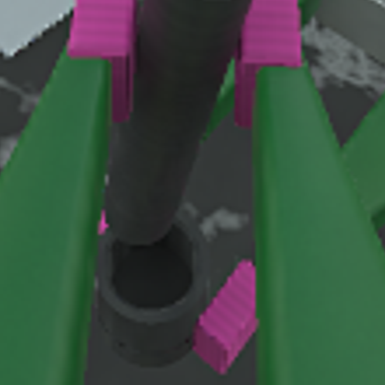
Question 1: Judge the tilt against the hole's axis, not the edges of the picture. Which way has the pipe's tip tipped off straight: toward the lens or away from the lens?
Away from the lens, by 5°.

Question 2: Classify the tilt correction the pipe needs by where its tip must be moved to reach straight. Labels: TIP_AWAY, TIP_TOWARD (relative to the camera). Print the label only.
TIP_TOWARD

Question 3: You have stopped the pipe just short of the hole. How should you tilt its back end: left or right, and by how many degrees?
Left, 6°

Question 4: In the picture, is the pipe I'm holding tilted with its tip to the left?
Yes

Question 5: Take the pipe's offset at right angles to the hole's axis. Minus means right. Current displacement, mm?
2.3 mm

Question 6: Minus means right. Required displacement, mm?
-2.3 mm
